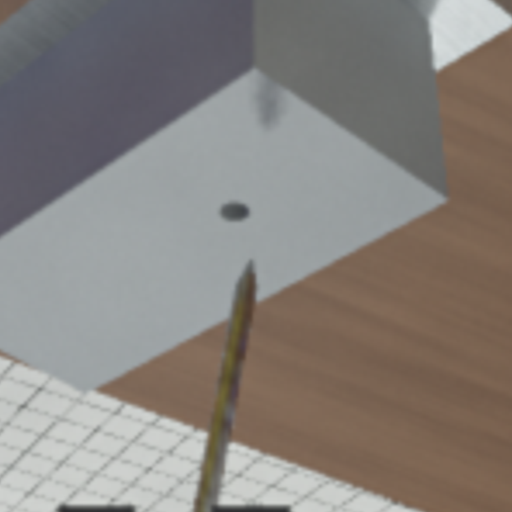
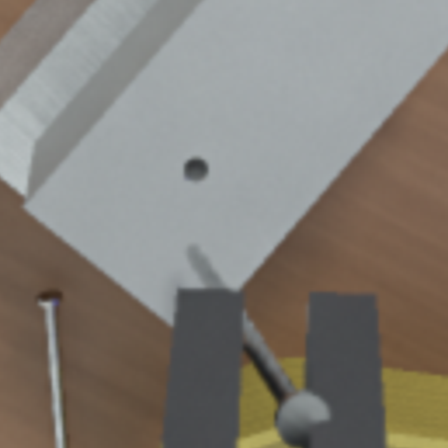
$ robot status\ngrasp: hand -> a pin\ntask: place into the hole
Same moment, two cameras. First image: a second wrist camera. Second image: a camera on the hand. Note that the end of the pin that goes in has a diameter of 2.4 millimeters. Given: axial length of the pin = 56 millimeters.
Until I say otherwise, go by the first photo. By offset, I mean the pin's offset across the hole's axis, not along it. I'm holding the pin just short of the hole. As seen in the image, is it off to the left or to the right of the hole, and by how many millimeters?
To the right, 1.9 mm

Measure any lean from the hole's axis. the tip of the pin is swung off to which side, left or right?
right

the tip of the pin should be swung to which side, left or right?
left

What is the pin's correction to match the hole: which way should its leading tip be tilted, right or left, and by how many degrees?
Left, 9 degrees

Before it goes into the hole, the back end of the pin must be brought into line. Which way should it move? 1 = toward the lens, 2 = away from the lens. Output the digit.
1

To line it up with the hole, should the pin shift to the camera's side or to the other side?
the other side
